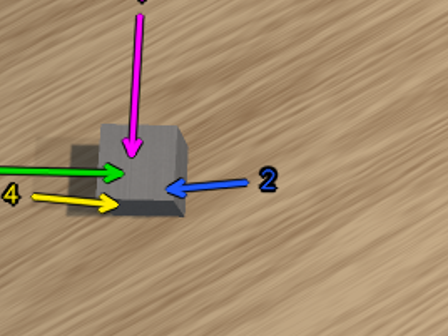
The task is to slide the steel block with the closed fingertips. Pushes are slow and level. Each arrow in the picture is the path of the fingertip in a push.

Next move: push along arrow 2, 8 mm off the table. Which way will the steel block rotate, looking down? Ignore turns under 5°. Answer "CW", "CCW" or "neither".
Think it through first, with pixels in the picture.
The push goes from [245, 182] to [169, 189].
In the picture, it goes mostly left.
The center of mass is at [144, 171].
The push's line passes below the center of mass.
Pushing left, below the center of mass, turns it clockwise.
Answer: CW
